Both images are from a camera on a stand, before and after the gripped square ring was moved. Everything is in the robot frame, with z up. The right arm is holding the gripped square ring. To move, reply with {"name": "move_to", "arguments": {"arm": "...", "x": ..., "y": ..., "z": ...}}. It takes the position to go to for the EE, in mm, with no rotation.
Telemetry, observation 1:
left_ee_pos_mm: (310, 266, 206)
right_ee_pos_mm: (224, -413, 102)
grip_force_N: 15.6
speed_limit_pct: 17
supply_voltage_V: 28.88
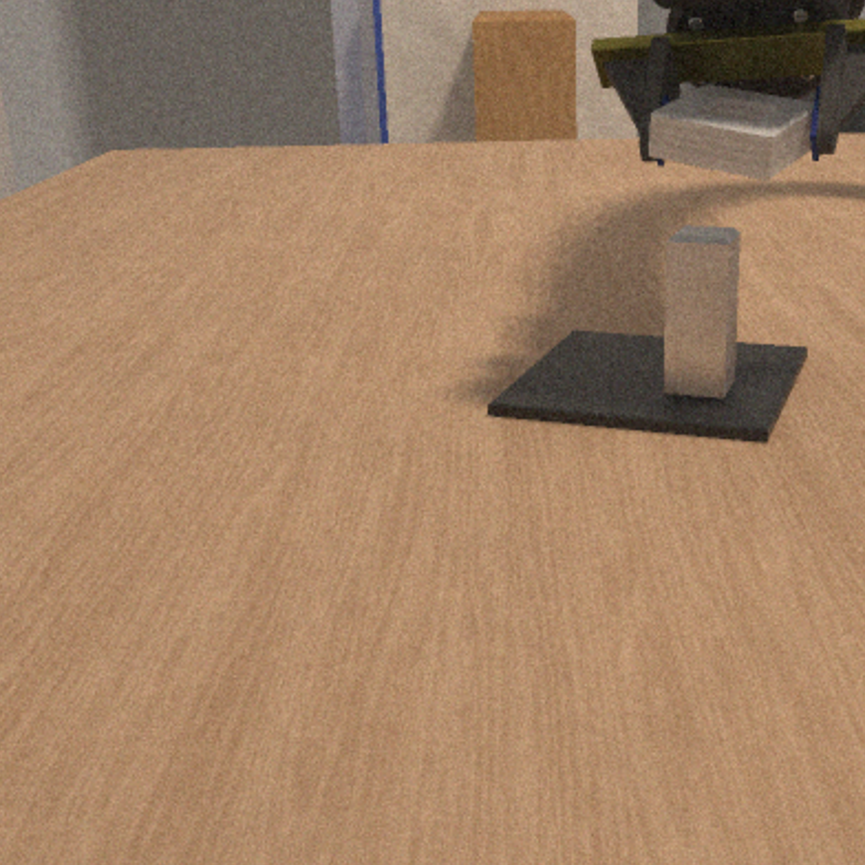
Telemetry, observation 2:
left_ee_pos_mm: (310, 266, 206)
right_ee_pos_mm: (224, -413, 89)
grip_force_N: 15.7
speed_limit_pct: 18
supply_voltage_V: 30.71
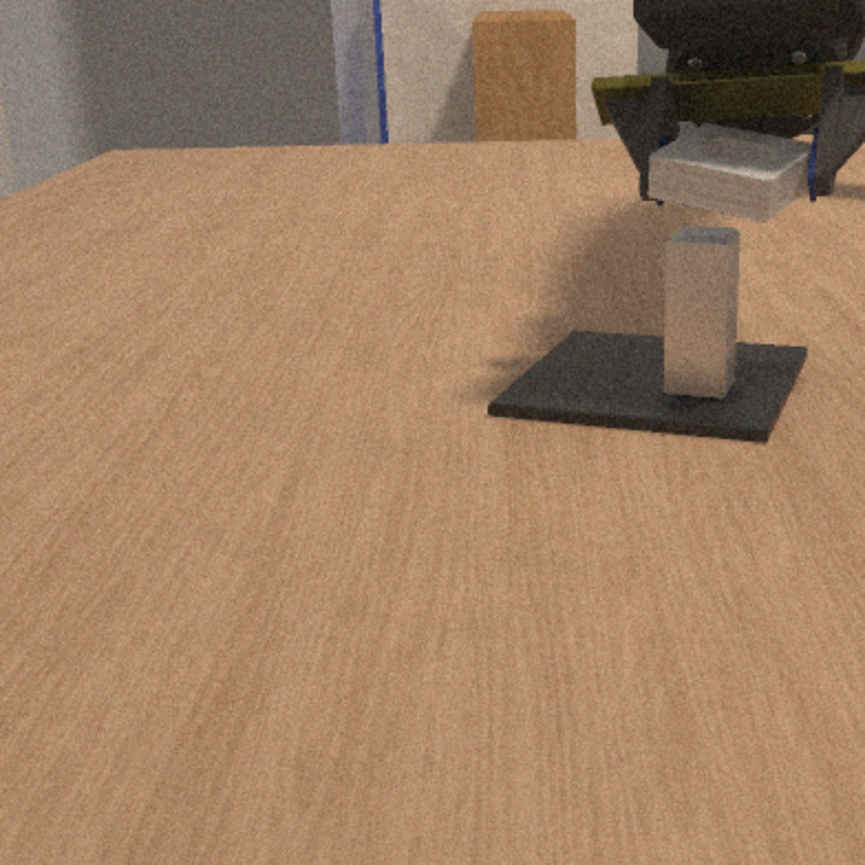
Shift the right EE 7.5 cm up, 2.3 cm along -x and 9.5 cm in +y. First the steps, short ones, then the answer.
Now at (224, -413, 89)
Move by (-23, 95, 75)
x: 224 - 23 = 201
y: -413 + 95 = -318
z: 89 + 75 = 164
Answer: {"name": "move_to", "arguments": {"arm": "right", "x": 201, "y": -318, "z": 164}}

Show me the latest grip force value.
15.7 N

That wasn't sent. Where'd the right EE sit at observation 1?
(224, -413, 102)
